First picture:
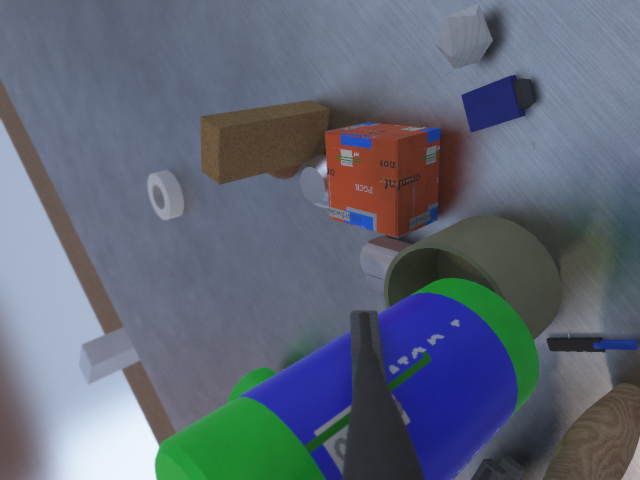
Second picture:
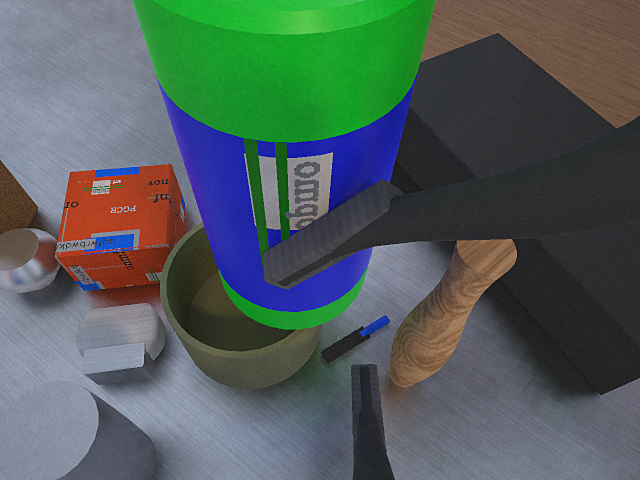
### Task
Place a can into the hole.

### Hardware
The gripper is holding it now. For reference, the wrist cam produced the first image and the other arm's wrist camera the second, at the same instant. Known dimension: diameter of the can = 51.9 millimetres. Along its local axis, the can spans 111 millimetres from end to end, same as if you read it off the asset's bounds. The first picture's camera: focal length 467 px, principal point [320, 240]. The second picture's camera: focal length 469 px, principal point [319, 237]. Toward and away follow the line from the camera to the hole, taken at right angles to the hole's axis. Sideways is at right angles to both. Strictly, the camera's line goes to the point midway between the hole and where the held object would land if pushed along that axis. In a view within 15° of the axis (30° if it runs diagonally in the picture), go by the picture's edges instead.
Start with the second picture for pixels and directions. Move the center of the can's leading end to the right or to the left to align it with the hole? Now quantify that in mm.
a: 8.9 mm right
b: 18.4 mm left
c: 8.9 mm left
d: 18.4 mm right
b
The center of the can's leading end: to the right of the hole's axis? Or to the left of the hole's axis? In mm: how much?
Right, 18.4 mm
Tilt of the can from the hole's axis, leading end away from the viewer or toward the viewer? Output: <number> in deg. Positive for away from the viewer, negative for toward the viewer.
0
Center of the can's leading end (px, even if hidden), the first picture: [471, 342]
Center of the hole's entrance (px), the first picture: [441, 313]
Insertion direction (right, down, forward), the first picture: [0.73, -0.29, 0.61]
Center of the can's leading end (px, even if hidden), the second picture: [293, 262]
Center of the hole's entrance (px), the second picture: [244, 277]
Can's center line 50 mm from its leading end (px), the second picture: [291, 172]
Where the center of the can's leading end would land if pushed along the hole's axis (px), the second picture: [294, 273]
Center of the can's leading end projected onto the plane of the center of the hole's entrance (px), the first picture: [483, 332]
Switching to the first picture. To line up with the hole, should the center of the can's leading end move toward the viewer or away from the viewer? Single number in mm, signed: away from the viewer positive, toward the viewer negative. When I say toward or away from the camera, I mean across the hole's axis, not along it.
10.9
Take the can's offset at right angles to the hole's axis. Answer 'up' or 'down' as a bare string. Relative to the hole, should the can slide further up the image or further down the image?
up
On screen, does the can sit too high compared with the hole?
No
